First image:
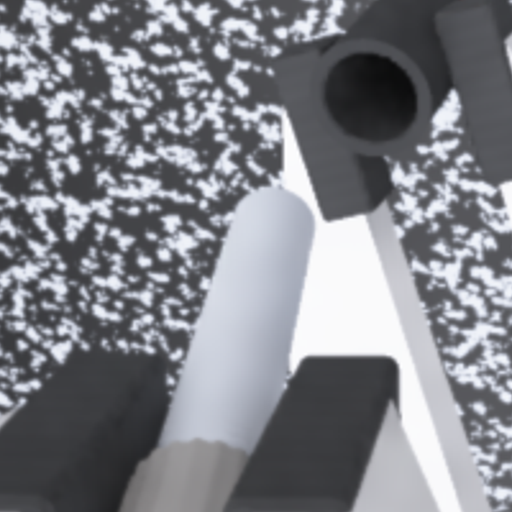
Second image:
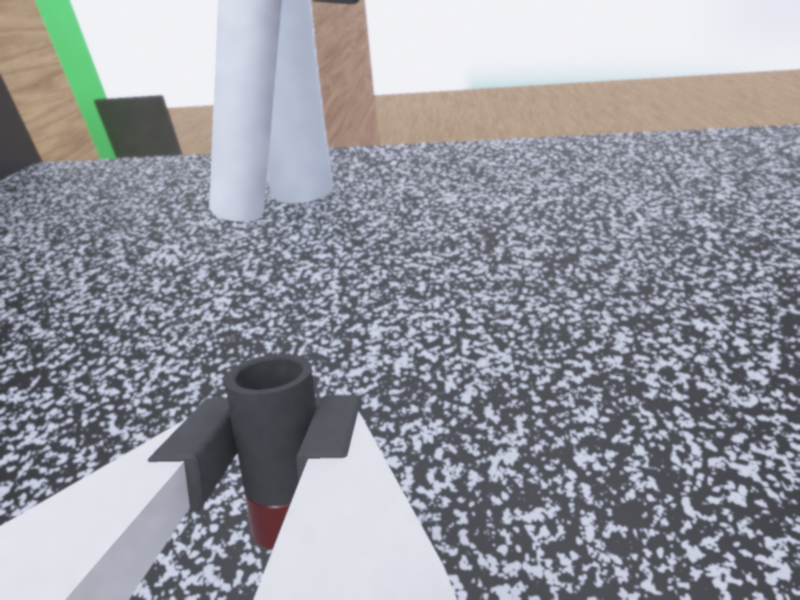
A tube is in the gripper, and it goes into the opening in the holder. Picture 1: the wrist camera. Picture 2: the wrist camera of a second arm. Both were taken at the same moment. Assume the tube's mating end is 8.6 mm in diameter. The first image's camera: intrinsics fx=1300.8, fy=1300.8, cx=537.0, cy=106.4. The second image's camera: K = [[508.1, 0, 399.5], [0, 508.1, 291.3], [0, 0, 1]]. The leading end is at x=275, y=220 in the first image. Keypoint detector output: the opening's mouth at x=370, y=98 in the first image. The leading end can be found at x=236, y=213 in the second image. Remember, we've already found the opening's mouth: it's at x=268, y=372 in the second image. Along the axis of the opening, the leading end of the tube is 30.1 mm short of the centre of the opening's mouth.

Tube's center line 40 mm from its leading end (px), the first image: x=210, y=468
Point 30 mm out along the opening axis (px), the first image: x=282, y=209
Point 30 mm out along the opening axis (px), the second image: x=245, y=213
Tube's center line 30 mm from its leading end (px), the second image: x=249, y=12
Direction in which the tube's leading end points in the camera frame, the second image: [-0.19, 0.90, 0.39]
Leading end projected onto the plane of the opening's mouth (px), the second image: x=261, y=375
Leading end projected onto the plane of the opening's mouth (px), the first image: x=364, y=108
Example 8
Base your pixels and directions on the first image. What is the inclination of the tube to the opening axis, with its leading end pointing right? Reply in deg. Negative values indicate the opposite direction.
-14
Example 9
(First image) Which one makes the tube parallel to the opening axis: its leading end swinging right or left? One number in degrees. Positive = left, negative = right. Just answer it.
-14
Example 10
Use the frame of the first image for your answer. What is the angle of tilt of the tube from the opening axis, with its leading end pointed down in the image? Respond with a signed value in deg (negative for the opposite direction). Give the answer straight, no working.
0
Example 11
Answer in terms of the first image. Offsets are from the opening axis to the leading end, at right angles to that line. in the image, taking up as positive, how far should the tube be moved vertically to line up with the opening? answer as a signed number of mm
+1 mm
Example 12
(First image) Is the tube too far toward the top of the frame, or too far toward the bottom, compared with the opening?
Too far toward the bottom
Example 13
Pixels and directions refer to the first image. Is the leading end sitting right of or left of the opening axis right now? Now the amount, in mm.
Left, 1 mm
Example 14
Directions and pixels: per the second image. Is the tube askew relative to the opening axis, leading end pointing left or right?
Left
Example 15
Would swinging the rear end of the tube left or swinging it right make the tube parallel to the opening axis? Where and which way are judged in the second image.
Left
